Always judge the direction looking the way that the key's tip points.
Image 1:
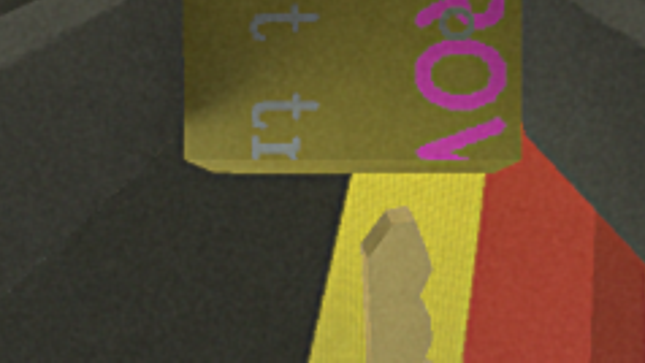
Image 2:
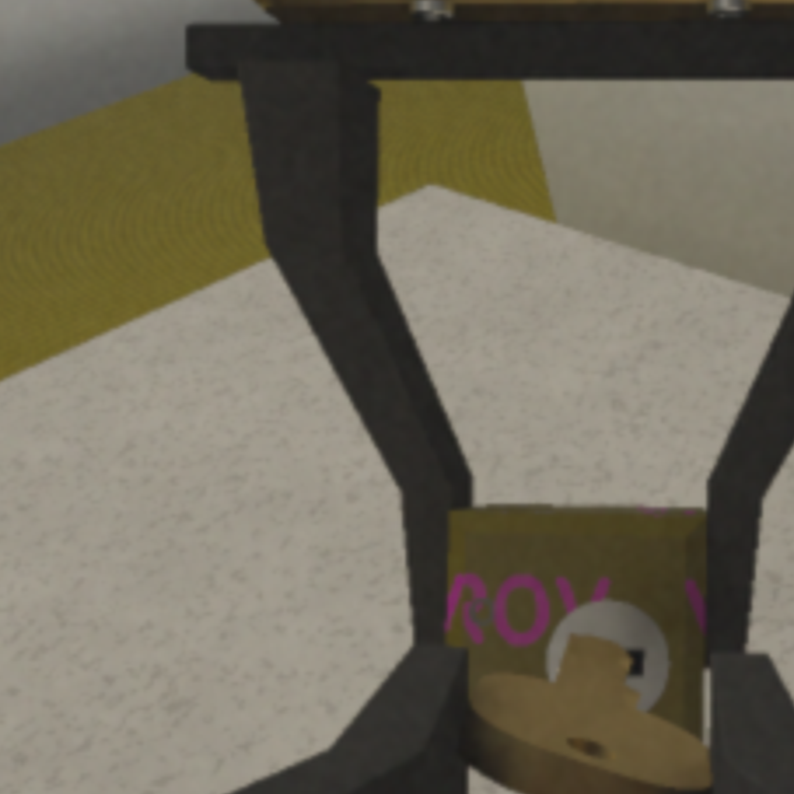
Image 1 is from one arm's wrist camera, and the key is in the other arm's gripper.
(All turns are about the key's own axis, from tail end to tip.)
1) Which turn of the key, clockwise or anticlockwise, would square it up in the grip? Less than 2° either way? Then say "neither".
anticlockwise
